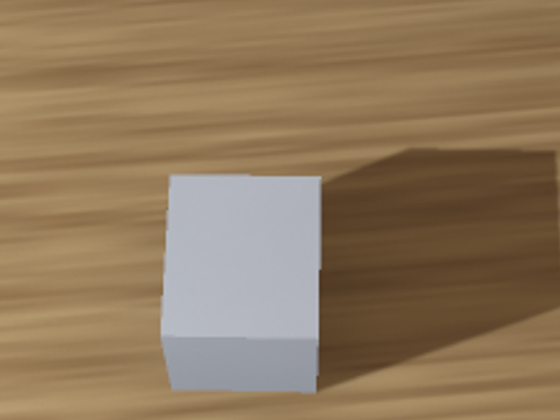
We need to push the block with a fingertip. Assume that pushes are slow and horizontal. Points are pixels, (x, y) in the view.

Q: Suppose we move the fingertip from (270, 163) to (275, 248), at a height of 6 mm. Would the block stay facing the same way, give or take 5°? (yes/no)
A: no
